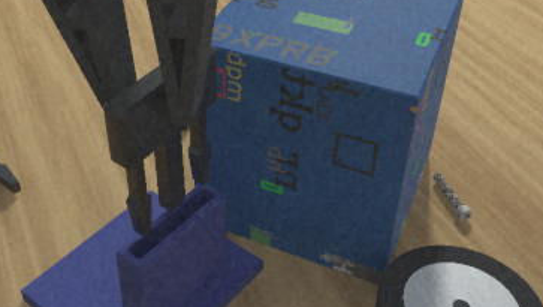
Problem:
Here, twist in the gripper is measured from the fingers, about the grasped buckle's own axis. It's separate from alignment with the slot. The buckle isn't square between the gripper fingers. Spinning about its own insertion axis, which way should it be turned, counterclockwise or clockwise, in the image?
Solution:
counterclockwise
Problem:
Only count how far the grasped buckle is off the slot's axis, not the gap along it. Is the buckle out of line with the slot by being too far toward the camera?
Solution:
No
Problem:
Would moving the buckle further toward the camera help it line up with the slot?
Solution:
Yes
